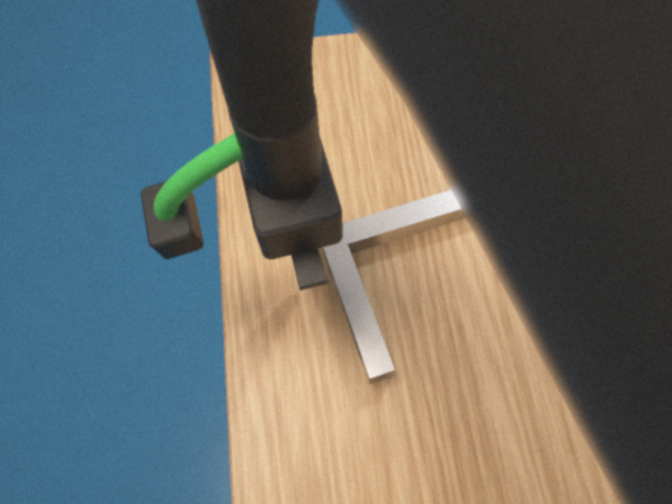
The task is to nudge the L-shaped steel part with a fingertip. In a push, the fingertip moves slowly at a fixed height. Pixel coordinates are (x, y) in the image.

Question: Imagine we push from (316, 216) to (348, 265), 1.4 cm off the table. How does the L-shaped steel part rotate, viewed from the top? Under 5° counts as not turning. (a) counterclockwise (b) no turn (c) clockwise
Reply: a
